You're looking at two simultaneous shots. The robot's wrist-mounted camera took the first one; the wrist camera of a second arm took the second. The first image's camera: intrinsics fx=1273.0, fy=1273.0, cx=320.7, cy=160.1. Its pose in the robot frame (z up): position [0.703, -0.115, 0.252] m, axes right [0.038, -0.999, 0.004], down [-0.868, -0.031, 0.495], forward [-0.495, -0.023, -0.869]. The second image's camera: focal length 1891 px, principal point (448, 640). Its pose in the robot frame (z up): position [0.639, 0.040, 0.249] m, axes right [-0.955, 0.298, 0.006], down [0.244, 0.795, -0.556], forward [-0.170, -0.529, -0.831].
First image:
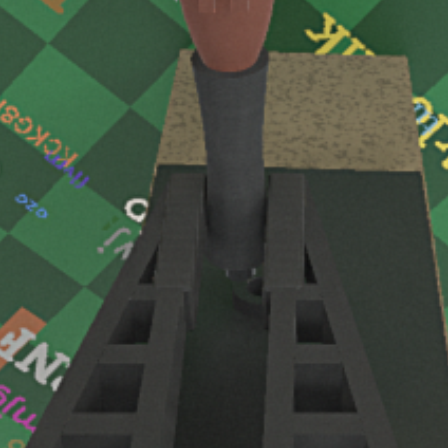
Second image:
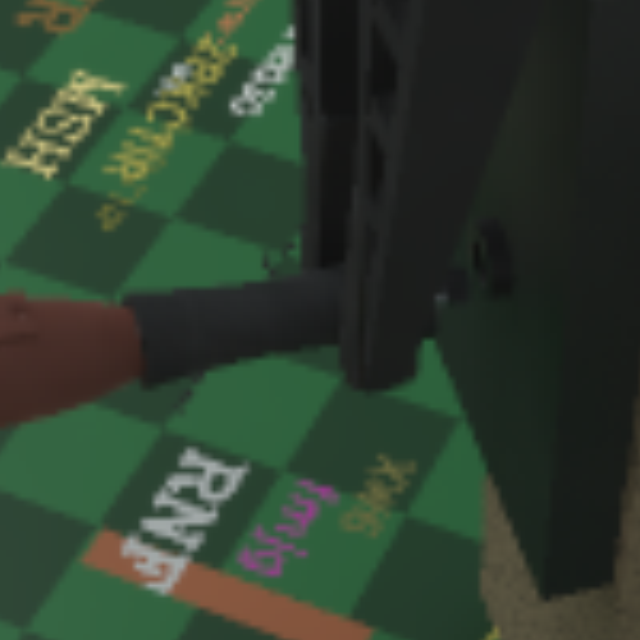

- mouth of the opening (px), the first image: (262, 286)
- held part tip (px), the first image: (240, 272)
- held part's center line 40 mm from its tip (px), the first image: (229, 48)
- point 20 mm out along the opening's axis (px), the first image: (264, 175)
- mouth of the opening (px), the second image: (478, 261)
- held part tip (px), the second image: (463, 283)
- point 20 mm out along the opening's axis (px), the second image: (313, 298)
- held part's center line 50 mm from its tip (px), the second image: (30, 359)
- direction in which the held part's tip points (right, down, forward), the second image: [0.94, -0.22, 0.28]
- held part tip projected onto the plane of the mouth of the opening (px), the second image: (488, 278)
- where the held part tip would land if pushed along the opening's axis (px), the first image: (240, 288)
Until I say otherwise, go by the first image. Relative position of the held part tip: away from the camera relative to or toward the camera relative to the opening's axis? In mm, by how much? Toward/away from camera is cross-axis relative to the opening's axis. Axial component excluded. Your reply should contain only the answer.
toward, 0.5 mm
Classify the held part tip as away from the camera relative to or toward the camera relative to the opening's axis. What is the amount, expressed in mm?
toward, 0.5 mm
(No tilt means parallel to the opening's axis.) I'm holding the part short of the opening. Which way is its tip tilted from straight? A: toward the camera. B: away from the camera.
B
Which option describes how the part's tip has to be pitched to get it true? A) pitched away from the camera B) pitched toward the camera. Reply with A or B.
B
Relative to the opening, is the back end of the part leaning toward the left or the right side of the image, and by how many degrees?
Toward the left side, 2 degrees
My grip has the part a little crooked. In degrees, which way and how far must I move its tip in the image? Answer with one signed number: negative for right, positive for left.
2°
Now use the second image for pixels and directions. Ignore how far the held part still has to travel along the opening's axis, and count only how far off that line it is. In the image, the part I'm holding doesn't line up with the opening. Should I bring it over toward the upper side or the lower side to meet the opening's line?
upper
